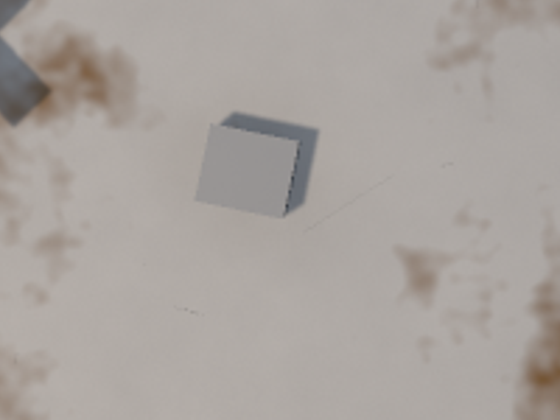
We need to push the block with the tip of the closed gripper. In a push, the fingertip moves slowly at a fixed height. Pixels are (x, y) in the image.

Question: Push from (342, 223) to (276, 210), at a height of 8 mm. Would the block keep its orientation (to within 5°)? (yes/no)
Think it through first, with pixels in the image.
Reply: In the image, it goes mostly left.
The center of mass is at (249, 170).
The push's line passes below the center of mass.
Pushing left, below the center of mass, turns it clockwise.
Answer: no
